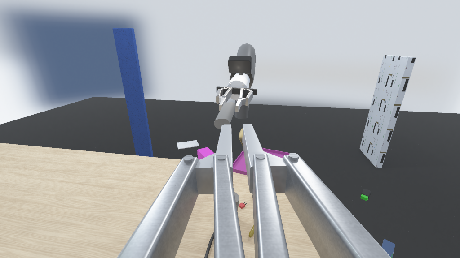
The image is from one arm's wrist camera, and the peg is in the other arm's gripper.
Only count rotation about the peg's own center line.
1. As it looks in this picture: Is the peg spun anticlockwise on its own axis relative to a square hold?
yes
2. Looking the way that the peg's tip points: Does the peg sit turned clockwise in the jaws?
yes
